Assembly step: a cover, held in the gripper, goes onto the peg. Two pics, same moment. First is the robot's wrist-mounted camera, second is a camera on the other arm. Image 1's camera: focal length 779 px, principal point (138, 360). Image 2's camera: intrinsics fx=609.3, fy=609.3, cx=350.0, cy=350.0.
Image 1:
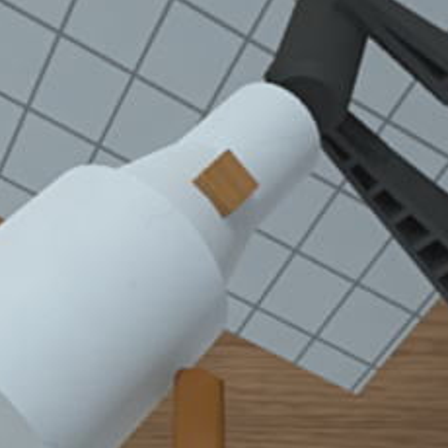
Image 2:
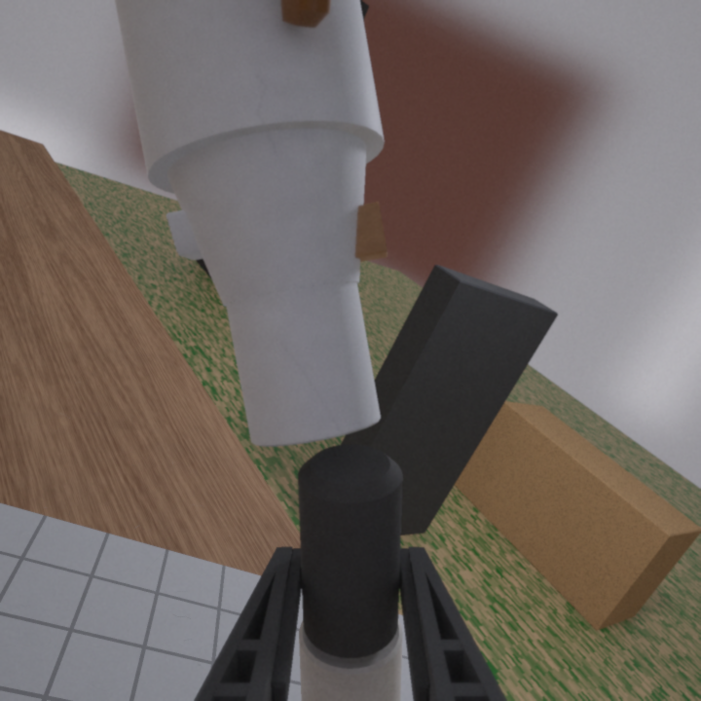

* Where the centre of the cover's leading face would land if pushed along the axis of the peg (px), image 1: (277, 118)
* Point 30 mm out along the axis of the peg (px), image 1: (268, 209)
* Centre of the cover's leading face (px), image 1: (272, 133)
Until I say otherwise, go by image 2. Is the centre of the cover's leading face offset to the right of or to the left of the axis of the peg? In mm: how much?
Left, 5.4 mm
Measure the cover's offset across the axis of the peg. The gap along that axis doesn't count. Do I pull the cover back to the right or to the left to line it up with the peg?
right
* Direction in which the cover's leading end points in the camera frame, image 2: [0.17, 0.98, 0.04]
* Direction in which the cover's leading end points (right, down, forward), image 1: [0.61, -0.64, 0.46]
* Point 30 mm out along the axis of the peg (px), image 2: (349, 281)
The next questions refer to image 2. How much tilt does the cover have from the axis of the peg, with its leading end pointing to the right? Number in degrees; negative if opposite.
9.3
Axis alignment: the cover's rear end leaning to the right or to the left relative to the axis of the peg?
Left
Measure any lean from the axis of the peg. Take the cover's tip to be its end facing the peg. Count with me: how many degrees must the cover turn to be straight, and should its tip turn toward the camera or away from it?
17.2 degrees, away from the camera.
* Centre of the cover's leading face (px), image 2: (316, 430)
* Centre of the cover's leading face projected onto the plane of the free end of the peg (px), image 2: (317, 457)
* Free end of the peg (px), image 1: (302, 106)
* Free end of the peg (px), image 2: (350, 463)
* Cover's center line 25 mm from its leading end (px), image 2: (289, 277)
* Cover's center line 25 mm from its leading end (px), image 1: (197, 204)
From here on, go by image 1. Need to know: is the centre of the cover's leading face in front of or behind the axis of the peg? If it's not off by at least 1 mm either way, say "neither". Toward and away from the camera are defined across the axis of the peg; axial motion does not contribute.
Behind
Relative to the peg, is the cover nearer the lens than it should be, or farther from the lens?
Farther
